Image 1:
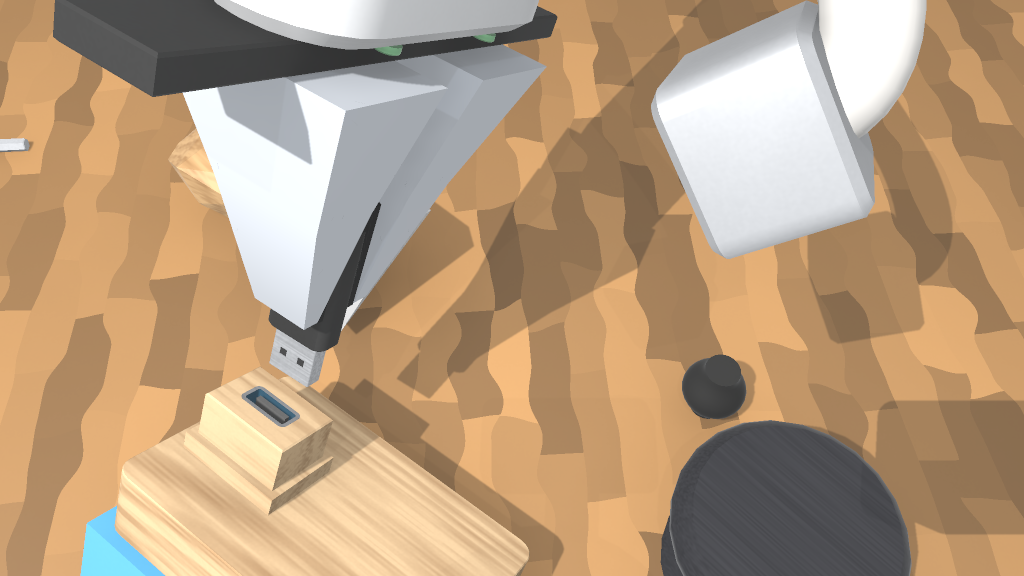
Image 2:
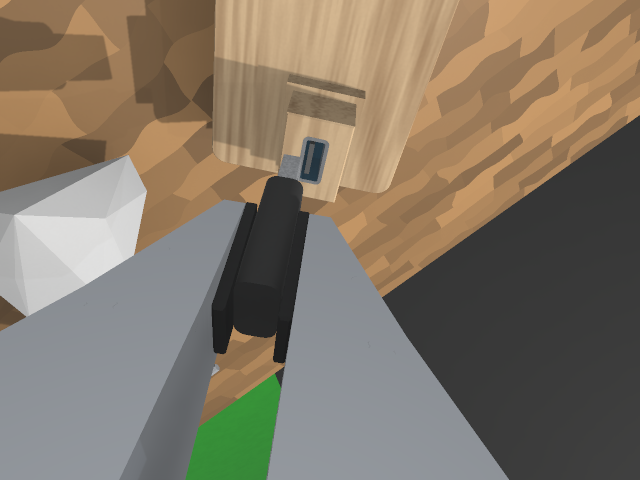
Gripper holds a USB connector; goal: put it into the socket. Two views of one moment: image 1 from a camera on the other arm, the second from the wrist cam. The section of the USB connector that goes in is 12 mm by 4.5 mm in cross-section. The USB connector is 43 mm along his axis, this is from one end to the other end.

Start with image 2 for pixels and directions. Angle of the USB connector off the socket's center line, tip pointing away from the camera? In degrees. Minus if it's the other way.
-2
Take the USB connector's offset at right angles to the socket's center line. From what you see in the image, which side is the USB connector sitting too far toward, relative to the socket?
The left
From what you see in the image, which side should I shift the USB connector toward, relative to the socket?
The right
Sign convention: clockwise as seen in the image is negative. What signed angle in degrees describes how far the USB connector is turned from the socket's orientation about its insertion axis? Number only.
3
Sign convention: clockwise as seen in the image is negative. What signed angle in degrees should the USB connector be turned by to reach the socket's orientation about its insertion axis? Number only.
-3
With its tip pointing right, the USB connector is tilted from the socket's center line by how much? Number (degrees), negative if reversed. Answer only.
+1
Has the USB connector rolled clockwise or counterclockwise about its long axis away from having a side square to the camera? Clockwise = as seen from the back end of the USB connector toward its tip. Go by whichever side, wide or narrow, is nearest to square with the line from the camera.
Counterclockwise
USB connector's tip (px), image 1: (293, 372)
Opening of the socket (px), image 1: (270, 406)
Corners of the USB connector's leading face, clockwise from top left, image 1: (268, 363), (281, 356), (318, 380), (306, 388)
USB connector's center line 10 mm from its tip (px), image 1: (301, 338)
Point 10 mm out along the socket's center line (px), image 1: (278, 374)
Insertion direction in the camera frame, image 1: [-0.32, 0.81, 0.48]
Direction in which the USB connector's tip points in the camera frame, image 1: [-0.30, 0.83, 0.46]
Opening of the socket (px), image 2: (312, 161)
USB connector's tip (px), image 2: (290, 174)
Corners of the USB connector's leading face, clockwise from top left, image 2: (283, 153), (302, 156), (296, 194), (280, 191)
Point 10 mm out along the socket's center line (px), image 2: (308, 183)
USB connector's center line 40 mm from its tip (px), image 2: (259, 299)
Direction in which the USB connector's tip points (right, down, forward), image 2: [0.10, -0.70, 0.71]
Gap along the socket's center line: 8.9 mm
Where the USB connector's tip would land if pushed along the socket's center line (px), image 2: (295, 155)
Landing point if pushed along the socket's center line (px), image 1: (286, 399)
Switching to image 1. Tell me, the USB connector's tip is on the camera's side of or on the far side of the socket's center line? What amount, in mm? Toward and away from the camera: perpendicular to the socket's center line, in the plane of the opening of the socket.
Far side, 3.6 mm
